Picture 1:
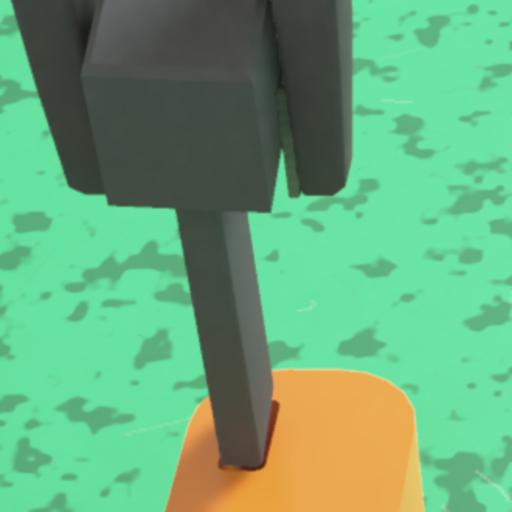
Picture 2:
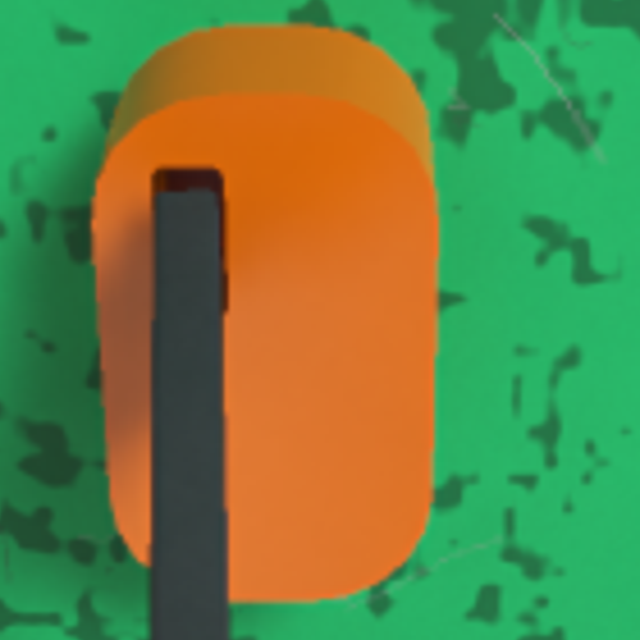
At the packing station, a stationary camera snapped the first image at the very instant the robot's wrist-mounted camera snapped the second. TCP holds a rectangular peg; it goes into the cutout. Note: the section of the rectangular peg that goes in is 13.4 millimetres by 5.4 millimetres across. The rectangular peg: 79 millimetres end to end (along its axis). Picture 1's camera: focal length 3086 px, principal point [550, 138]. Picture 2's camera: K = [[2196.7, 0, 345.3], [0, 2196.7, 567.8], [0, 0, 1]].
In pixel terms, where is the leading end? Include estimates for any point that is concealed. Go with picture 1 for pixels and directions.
[247, 422]
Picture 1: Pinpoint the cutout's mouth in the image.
[249, 434]
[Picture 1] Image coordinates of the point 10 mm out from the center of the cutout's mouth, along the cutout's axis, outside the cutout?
[240, 374]
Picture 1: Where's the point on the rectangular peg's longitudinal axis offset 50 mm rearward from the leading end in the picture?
[206, 176]
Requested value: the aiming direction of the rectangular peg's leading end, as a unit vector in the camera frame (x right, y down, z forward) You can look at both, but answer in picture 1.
[0.02, 0.64, 0.77]
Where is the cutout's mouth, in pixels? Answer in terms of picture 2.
[190, 244]
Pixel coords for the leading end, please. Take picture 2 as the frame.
[188, 254]
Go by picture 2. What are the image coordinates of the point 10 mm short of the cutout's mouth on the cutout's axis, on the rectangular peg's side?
[182, 293]
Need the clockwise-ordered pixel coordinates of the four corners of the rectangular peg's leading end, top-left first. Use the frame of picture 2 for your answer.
[152, 191], [217, 190], [222, 313], [161, 314]
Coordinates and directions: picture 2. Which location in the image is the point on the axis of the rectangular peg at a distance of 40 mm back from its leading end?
[191, 601]
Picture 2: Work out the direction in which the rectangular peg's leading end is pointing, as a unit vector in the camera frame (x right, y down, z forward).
[-0.05, -0.73, 0.68]
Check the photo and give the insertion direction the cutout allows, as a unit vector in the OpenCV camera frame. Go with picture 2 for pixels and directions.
[0.00, -0.53, 0.85]
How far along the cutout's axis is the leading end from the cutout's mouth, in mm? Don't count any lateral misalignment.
2.0 mm
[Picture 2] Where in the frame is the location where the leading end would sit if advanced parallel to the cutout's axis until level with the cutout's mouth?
[190, 244]
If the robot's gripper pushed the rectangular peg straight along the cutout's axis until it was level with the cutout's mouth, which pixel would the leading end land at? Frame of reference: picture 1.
[249, 434]
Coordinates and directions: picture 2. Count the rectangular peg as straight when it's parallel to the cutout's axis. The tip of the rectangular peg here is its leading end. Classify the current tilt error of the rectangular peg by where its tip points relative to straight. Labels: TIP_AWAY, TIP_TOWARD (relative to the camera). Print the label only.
TIP_TOWARD
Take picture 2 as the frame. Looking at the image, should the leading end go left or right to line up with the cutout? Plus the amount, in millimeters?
0.0 mm
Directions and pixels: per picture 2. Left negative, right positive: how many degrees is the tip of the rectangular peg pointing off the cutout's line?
-6°
